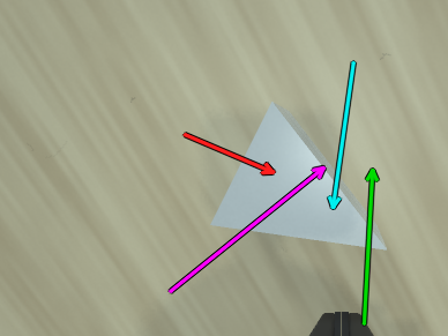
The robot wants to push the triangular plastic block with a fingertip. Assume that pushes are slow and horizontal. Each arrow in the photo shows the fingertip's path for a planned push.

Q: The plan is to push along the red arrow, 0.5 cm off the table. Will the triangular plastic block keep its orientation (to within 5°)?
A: Yes
